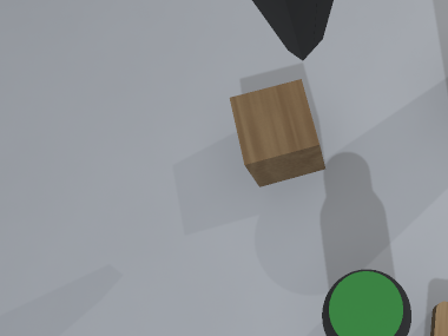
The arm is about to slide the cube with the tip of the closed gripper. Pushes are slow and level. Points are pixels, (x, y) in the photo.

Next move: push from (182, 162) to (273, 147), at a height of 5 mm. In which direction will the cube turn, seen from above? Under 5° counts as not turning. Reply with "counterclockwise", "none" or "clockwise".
none
